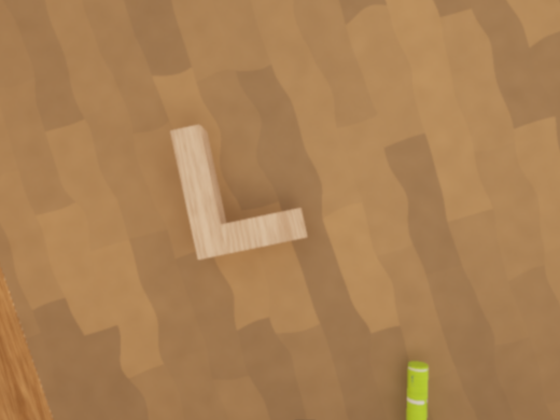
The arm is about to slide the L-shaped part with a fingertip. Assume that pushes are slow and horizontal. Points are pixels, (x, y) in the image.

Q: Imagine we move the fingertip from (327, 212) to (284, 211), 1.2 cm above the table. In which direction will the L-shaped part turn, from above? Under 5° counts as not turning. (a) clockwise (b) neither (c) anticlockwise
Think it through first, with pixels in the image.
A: In the image, it goes mostly left.
The center of mass is at (226, 208).
The push's line passes through the center of mass.
Pushing left, through the center of mass, slides it with almost no turn.
Answer: b
